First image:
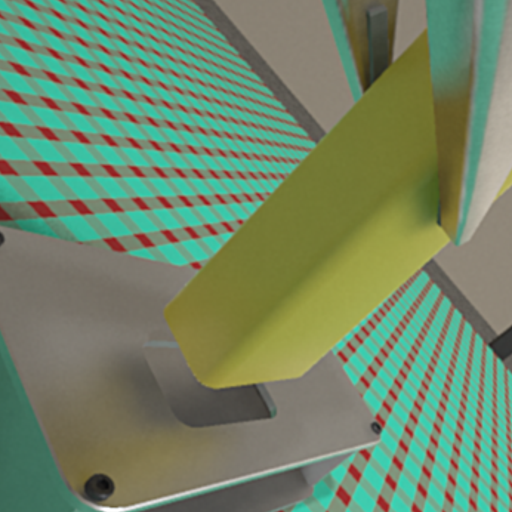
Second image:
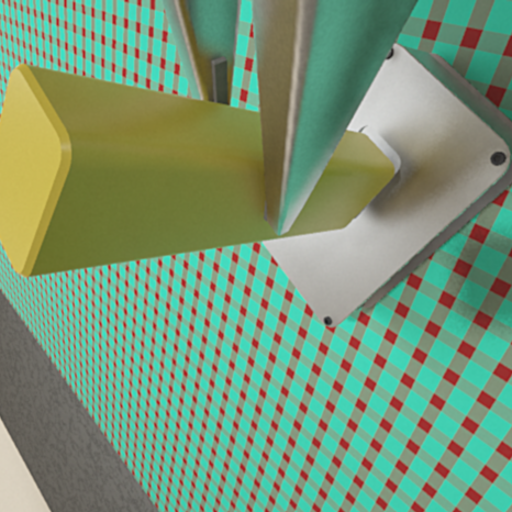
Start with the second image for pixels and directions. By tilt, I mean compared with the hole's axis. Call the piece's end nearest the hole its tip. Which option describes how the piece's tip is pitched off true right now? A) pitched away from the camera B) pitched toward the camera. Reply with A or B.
A

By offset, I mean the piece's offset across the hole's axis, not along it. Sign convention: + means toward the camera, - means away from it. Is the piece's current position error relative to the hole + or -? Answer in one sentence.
The error is +.

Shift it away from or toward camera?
Away

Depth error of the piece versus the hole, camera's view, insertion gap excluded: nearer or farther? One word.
nearer

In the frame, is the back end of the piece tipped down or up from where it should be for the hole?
up

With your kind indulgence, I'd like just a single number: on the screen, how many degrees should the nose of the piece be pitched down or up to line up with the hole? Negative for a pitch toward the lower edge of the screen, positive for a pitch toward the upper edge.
+5.1°

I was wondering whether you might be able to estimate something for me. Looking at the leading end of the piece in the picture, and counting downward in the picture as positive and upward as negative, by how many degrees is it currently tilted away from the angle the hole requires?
+5.1°

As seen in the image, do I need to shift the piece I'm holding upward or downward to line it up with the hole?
upward
